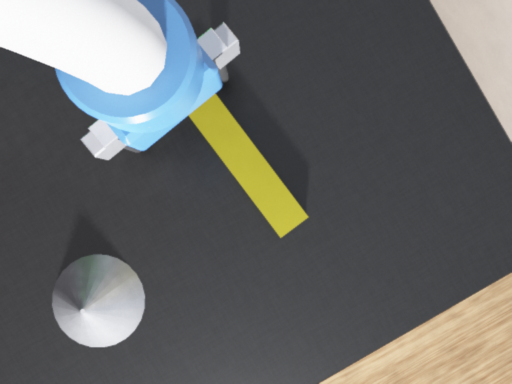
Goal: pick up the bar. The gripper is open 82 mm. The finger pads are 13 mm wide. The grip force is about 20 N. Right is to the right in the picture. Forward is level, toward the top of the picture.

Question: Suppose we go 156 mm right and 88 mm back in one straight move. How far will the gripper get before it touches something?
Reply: About 114 mm
